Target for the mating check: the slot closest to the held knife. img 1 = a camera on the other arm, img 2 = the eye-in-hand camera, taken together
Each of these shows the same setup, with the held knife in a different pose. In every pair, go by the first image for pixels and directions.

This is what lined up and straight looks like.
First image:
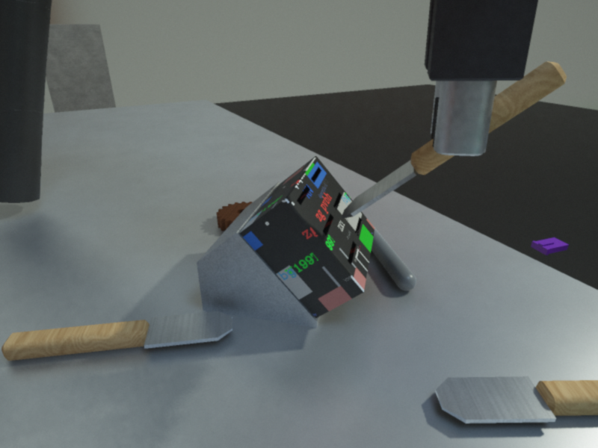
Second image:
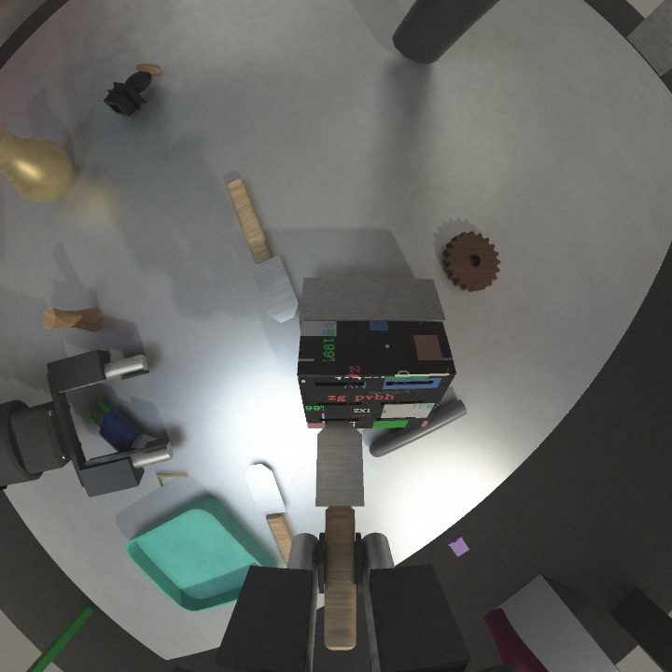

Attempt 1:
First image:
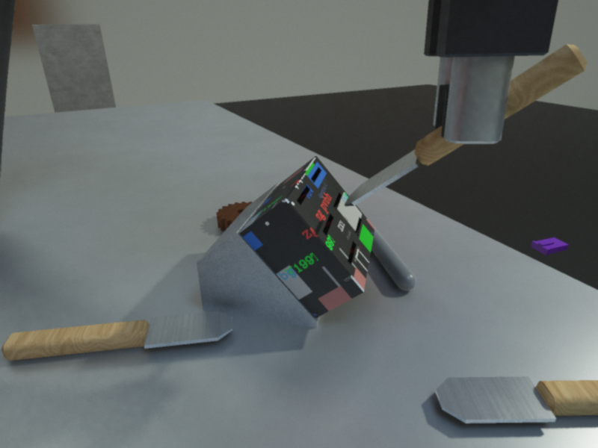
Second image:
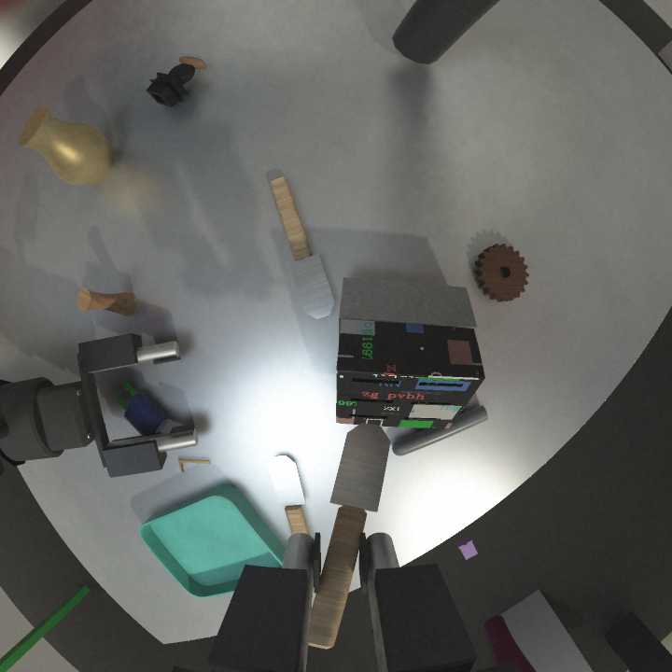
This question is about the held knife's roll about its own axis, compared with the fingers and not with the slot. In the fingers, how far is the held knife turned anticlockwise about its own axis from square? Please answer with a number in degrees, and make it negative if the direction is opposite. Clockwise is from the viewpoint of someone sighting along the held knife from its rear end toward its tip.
0
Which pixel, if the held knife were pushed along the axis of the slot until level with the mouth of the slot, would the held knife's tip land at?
[323, 217]
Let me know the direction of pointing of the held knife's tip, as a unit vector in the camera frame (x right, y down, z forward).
[-0.69, 0.45, 0.57]

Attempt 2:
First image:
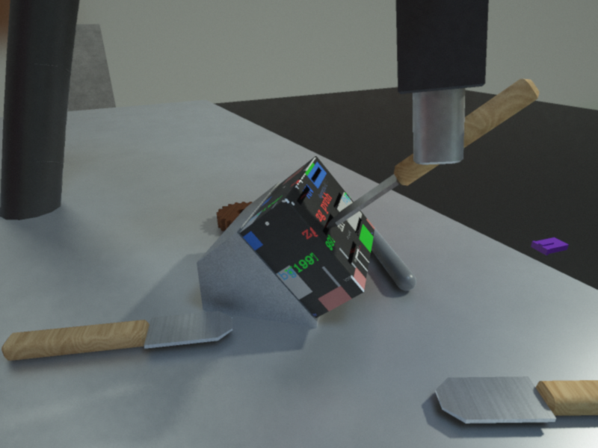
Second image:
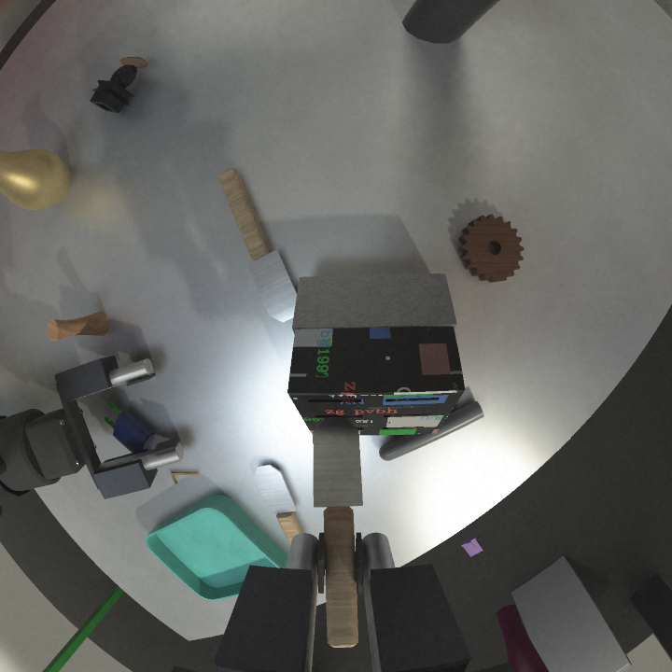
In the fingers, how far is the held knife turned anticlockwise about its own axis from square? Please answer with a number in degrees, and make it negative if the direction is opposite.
0
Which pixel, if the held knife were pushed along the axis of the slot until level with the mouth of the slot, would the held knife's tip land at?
[327, 225]
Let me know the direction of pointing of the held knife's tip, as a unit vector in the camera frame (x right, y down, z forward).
[-0.75, 0.53, 0.38]
